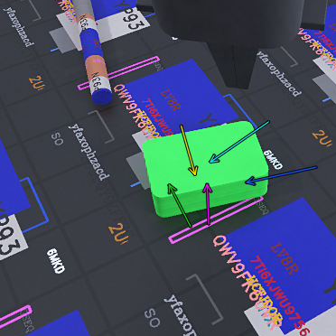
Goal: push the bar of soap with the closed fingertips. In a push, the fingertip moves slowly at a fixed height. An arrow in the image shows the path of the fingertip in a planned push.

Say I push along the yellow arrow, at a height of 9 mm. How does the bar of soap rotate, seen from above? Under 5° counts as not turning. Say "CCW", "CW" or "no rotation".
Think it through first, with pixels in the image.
The push goes from [181, 125] to [195, 174].
In the image, it goes mostly down.
The center of mass is at [205, 167].
The push's line passes left of the center of mass.
Pushing down, left of the center of mass, turns it counterclockwise.
Answer: CCW
